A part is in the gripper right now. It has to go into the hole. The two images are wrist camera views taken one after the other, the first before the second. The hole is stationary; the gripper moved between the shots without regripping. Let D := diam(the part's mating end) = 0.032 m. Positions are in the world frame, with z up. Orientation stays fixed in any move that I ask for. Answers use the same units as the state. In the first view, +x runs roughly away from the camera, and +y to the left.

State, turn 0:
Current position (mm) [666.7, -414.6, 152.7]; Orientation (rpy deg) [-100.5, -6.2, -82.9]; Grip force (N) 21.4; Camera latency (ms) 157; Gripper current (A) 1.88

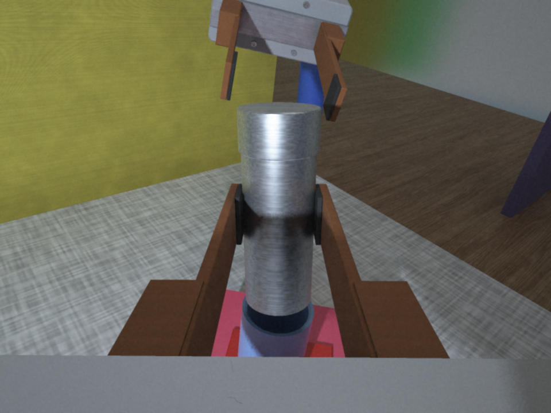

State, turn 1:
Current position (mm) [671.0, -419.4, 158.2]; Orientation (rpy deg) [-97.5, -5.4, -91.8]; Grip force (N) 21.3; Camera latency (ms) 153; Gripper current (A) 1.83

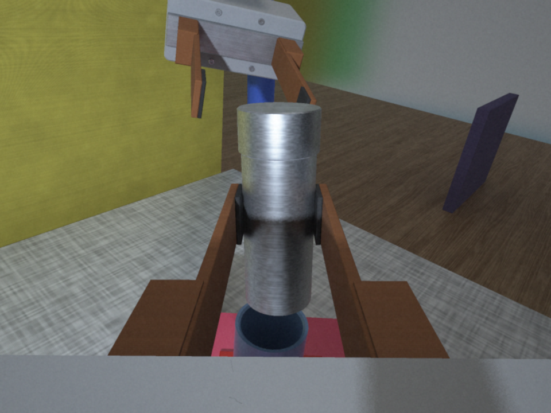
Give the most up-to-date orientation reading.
[-97.5, -5.4, -91.8]

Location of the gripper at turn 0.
[666.7, -414.6, 152.7]
